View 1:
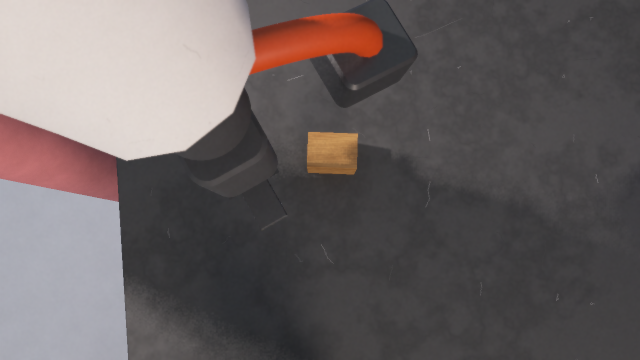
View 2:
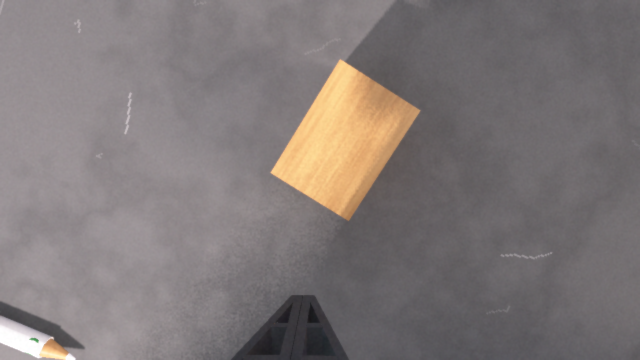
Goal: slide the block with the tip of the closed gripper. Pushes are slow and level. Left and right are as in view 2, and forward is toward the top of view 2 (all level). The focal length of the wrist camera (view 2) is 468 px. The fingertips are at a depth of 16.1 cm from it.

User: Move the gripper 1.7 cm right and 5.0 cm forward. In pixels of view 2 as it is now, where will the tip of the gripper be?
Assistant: (353, 168)

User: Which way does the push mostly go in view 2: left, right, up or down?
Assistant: up

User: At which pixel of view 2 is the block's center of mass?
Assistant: (343, 138)

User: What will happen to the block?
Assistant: It slides, and turns counterclockwise by about 25° (seen from above).
